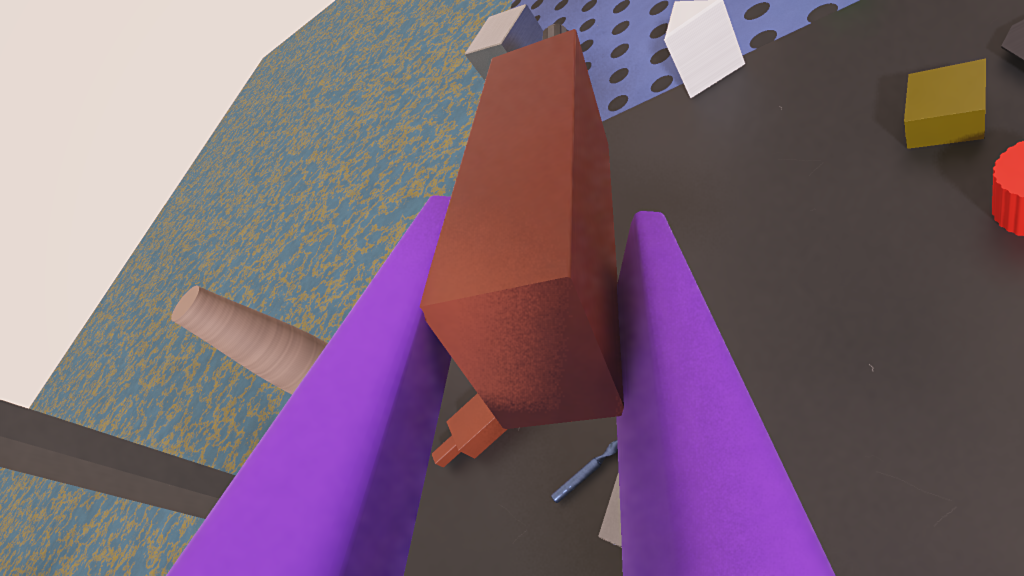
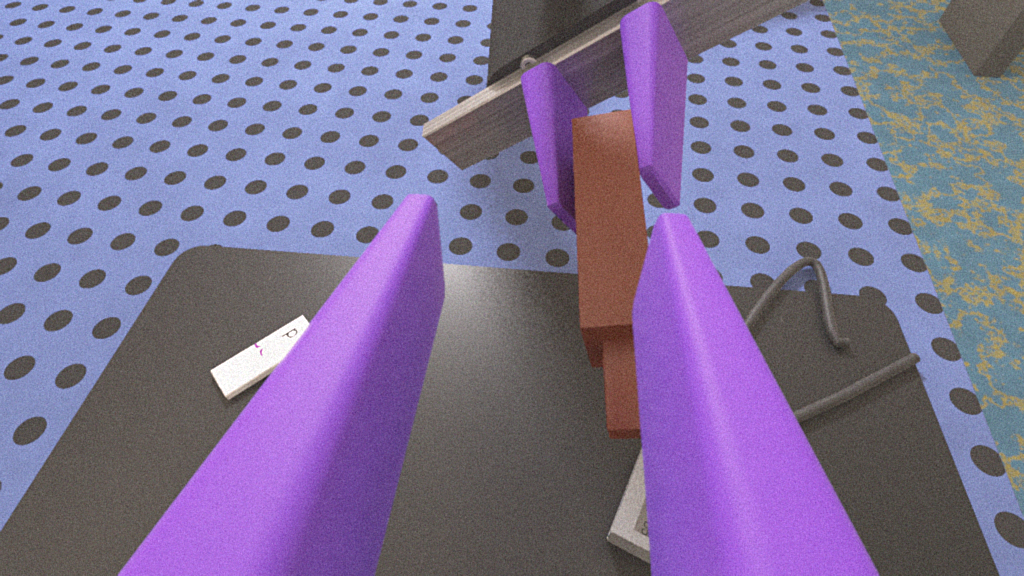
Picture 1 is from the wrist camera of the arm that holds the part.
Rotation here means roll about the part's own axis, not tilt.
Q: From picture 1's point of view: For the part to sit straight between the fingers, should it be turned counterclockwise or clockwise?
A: Clockwise

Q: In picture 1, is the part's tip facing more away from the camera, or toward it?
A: Away

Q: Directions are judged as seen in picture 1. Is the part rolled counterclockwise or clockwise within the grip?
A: Counterclockwise

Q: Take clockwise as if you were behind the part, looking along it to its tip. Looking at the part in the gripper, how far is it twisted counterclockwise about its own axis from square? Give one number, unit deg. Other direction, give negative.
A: +22
